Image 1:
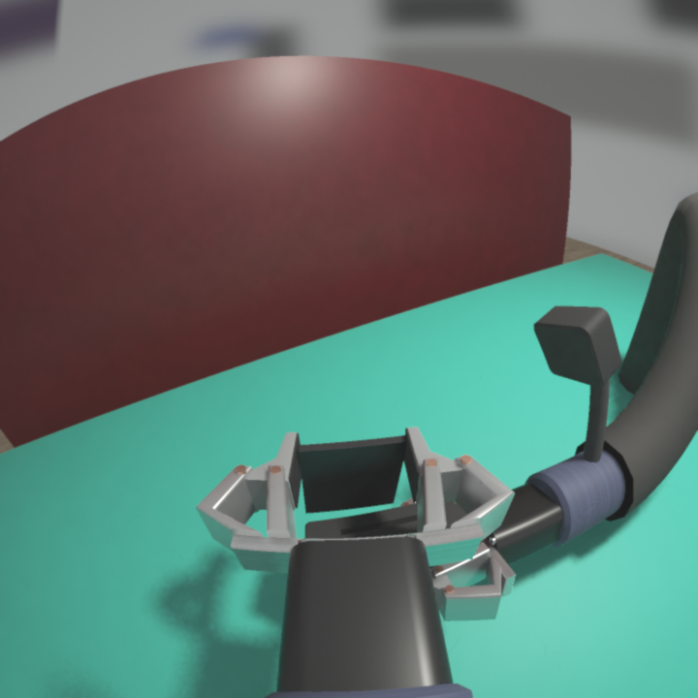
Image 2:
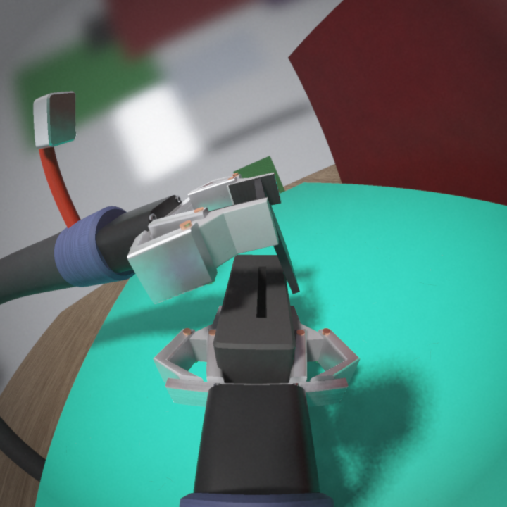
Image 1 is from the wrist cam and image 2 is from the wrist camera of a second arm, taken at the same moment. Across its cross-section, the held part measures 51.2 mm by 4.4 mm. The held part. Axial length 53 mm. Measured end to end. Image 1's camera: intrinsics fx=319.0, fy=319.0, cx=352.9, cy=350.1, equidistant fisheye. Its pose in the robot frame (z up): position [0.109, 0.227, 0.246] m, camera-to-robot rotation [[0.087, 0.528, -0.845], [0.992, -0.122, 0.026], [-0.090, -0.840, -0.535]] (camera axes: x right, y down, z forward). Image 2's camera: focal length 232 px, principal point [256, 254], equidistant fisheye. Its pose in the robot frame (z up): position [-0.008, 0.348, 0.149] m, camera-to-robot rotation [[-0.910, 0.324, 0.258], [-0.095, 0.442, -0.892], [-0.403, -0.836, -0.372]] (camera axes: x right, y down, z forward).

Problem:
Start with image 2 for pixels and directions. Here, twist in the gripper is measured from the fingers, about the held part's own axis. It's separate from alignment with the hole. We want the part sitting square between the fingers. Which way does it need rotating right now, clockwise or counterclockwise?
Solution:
It needs rotating clockwise, by 8°.
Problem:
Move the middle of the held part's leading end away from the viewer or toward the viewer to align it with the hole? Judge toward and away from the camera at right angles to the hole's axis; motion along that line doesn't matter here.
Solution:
toward
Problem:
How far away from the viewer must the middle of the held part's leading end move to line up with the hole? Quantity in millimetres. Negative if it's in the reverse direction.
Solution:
-20
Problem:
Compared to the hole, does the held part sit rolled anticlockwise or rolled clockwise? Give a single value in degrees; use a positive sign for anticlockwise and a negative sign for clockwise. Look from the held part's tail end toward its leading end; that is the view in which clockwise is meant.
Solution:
3
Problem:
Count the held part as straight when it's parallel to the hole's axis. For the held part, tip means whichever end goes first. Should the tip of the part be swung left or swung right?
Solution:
It should be swung left.
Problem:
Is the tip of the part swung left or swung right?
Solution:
It's swung right.
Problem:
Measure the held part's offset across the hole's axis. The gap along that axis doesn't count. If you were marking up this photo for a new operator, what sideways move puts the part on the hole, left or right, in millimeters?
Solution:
Left, 16 mm
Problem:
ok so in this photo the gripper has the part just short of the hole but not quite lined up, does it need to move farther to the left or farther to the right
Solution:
farther to the left
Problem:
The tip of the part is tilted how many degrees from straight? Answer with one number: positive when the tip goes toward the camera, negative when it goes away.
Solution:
-9°
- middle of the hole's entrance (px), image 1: [387, 523]
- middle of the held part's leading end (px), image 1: [349, 506]
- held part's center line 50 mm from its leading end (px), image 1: [353, 448]
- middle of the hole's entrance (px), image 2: [262, 288]
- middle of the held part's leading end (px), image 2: [289, 266]
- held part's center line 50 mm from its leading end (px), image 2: [261, 195]
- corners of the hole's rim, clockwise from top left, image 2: [258, 266], [266, 266], [266, 317], [256, 317]
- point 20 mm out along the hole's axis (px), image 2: [262, 256]
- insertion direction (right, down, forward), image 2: [0.00, 0.90, 0.43]
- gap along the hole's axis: 4 mm
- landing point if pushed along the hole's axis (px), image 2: [288, 272]
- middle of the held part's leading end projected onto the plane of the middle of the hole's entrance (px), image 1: [350, 512]
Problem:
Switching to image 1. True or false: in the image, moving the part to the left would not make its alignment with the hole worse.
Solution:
False
